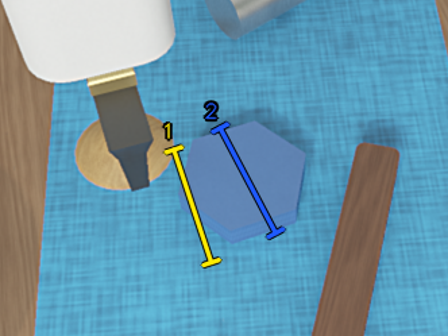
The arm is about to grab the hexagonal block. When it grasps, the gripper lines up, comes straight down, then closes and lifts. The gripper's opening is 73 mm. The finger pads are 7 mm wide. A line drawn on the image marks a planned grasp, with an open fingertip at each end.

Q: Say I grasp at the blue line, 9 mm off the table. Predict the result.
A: It's held firmly, and lifts cleanly.
